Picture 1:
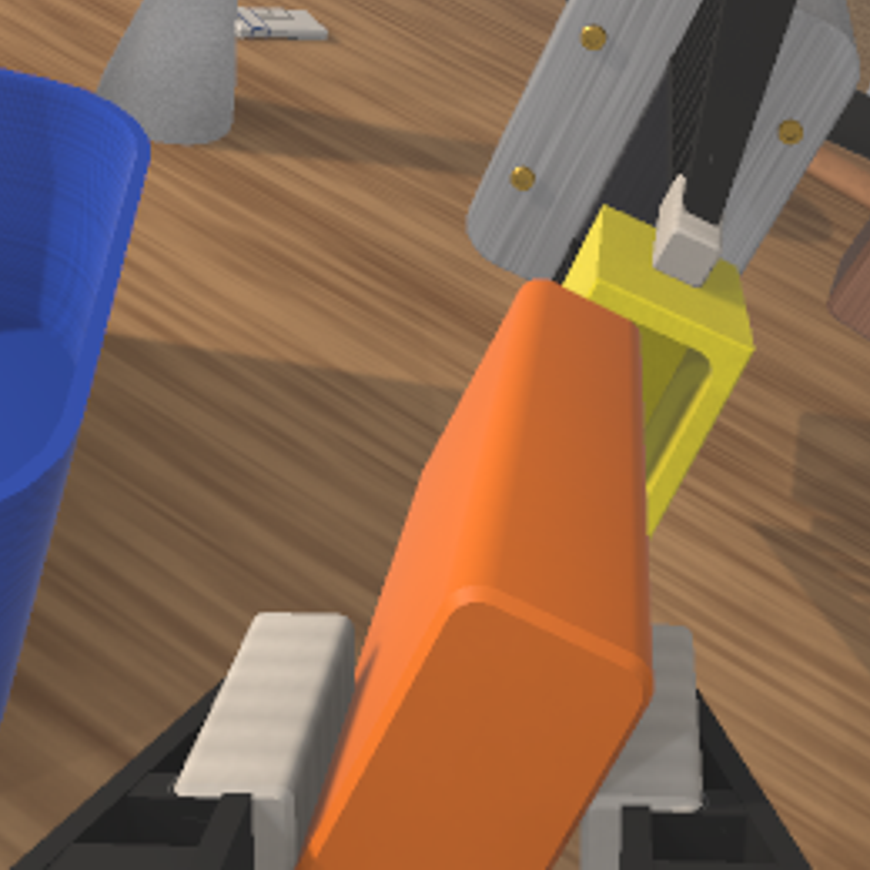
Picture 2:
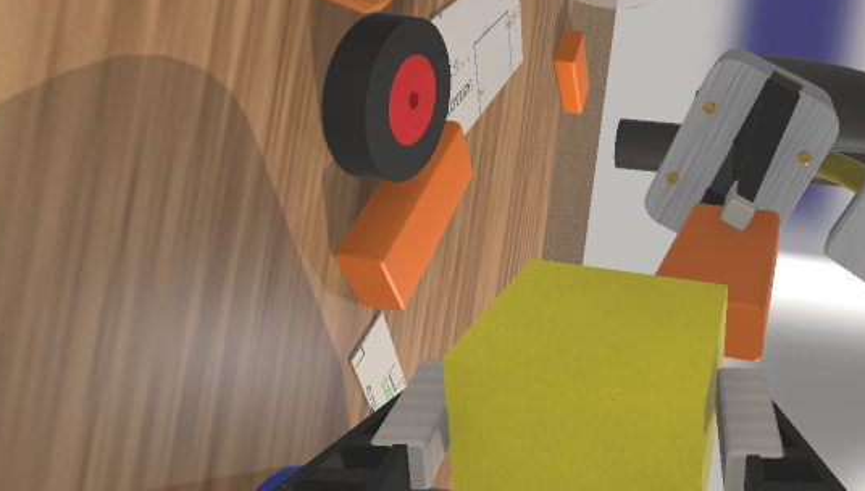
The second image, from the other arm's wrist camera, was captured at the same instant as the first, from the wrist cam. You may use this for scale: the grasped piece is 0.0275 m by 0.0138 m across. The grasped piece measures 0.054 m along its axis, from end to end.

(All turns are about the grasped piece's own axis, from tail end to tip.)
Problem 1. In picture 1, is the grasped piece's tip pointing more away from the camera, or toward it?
away
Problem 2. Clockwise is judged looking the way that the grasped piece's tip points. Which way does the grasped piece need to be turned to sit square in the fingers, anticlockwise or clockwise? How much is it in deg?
anticlockwise, 26°
